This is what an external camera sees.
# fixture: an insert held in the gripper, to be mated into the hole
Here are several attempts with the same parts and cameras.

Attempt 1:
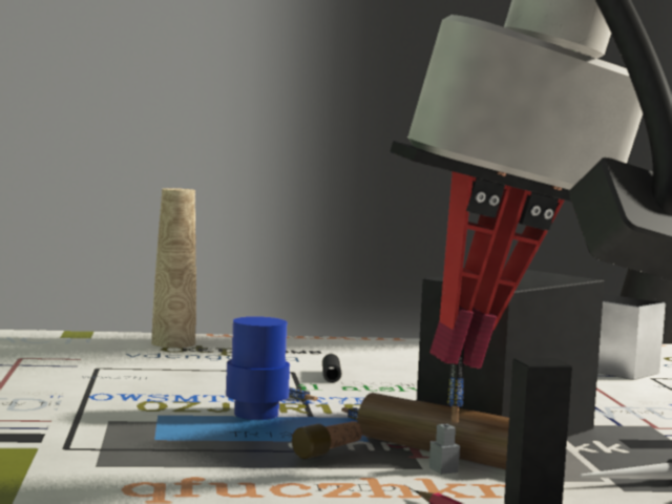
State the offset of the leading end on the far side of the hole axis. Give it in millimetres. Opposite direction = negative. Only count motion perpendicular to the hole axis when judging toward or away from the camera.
-2.9
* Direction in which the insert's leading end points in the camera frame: [-0.05, 1.00, -0.07]

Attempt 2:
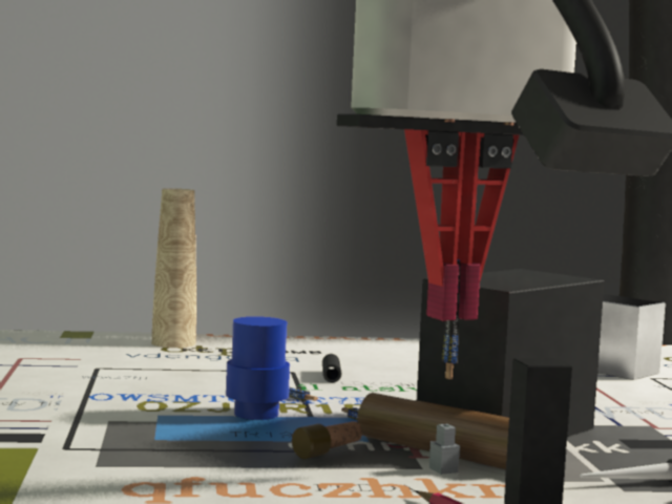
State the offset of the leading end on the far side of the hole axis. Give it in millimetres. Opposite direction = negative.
0.0
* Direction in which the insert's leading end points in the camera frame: [-0.05, 0.99, 0.11]
